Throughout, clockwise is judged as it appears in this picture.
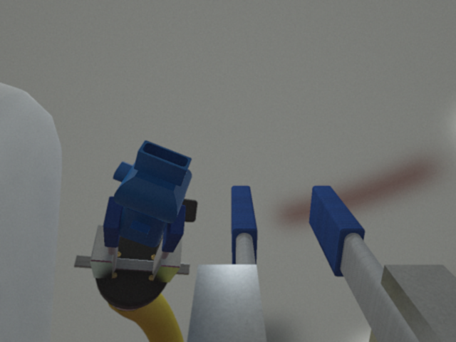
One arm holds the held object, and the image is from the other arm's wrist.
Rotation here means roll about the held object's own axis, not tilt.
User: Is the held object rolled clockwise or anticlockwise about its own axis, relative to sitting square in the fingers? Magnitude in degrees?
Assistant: clockwise, 14 degrees
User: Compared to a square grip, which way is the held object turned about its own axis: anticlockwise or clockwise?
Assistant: clockwise
